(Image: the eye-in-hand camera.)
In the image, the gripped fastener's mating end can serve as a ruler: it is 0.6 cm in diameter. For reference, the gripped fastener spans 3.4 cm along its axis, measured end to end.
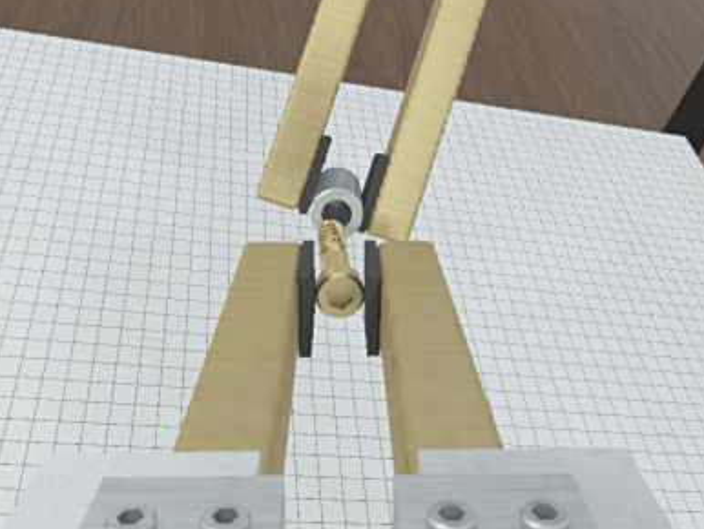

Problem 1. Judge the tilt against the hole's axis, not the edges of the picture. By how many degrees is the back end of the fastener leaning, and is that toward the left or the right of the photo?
3.5°, toward the right.
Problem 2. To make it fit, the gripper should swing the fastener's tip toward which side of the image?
Right
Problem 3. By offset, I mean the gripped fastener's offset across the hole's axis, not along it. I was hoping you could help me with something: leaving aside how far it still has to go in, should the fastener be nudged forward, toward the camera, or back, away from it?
forward
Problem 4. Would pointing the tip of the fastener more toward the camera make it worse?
Yes
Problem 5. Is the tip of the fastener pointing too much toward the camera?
Yes
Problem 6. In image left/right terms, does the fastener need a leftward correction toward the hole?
No
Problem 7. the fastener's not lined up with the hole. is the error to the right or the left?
to the left
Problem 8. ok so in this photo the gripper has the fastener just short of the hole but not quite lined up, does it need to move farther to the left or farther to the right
farther to the right
